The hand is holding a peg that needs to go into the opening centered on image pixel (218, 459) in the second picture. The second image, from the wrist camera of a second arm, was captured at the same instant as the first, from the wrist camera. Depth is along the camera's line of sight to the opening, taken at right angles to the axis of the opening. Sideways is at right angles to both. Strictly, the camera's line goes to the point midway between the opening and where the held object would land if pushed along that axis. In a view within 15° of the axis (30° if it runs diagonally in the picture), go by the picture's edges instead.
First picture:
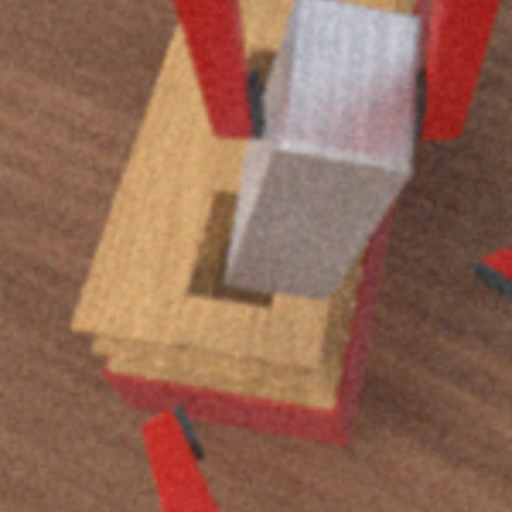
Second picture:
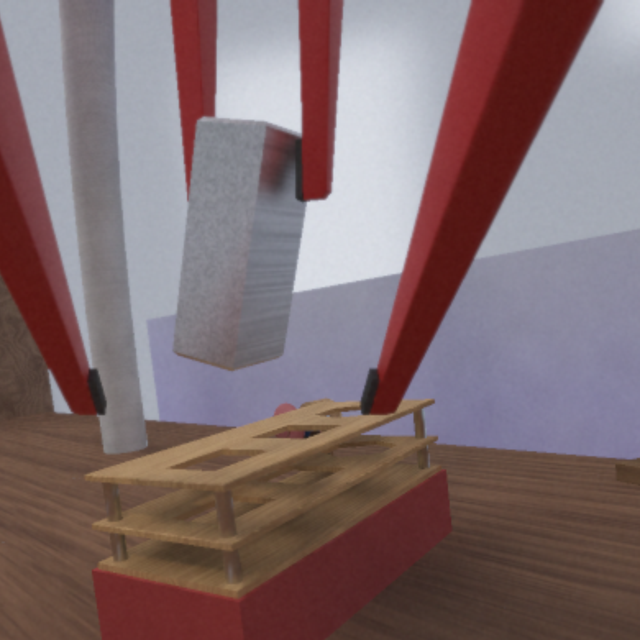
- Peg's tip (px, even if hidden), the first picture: [283, 230]
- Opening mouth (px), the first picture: [242, 246]
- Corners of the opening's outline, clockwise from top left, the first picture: [216, 188], [298, 199], [271, 308], [184, 294]
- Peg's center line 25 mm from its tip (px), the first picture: [306, 179]
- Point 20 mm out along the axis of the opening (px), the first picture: [226, 208]
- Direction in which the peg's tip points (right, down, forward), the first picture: [-0.21, 0.48, 0.85]
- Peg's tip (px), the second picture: [229, 357]
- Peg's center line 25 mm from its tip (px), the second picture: [240, 271]
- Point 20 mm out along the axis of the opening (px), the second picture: [210, 398]
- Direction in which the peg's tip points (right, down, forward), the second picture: [-0.13, 0.95, 0.29]
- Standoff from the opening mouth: 3.31 cm
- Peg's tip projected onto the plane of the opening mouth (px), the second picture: [243, 468]
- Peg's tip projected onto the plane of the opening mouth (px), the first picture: [304, 292]
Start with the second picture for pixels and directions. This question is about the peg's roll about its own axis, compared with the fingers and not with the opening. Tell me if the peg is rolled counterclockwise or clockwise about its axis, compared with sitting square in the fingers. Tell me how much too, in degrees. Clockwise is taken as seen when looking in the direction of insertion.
5° clockwise
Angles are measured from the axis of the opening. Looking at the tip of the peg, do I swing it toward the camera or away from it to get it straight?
Toward
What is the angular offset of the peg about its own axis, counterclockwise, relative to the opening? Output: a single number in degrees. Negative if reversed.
6
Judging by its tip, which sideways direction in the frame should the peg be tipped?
Right
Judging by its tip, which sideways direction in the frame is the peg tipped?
Left
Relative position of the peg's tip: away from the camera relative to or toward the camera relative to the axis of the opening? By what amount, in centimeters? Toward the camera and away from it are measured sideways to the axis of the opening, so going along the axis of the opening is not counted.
1.84 cm toward
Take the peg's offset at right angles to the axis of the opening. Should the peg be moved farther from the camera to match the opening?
Yes
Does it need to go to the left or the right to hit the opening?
left
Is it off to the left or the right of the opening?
right
